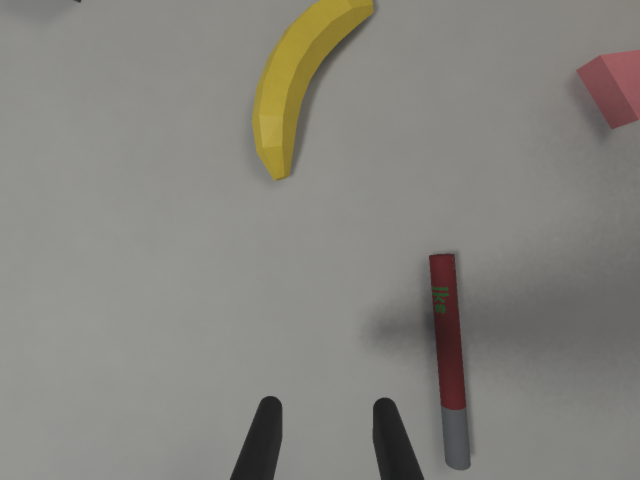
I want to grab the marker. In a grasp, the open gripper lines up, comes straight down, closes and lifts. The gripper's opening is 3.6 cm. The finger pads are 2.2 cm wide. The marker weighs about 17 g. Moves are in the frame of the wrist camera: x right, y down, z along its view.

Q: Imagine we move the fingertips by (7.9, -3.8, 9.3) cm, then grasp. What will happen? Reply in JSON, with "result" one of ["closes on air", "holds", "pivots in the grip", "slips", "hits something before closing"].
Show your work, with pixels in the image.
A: Open fingertips: (415, 291) and (469, 292)
Their height above the table: 0.6 cm
Way in: clear.
The fingers overlap it by 1.1 cm from their tips.
Width at the pads: 1.5 cm
Once gripped, the pads press on it head-on.
Weight: about 17 g
Center of mass: (449, 360), 4.6 cm horizontally from the middle of where it's gripped
The pads can hold that.
Answer: {"result": "holds"}

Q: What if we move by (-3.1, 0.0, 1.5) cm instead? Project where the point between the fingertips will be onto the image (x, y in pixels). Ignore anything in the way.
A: (255, 403)

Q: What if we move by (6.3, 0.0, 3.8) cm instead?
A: (449, 382)

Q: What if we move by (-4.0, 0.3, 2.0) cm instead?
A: (239, 405)

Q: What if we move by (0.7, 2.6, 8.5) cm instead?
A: (336, 393)

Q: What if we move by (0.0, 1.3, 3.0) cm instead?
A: (326, 415)
